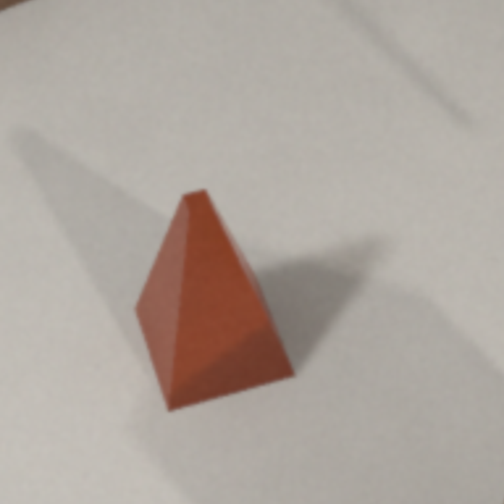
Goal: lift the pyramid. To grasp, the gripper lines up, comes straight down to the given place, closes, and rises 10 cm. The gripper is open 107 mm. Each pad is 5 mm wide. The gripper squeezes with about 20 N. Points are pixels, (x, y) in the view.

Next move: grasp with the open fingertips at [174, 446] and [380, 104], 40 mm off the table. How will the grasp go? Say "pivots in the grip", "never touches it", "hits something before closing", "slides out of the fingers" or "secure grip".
never touches it
